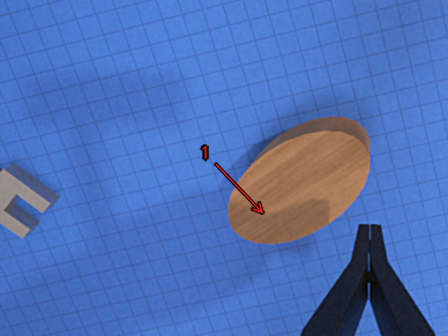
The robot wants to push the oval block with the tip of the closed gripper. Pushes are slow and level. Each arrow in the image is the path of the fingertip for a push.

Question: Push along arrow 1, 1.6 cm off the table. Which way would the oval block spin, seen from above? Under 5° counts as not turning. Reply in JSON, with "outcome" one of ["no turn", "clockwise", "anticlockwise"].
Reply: {"outcome": "anticlockwise"}
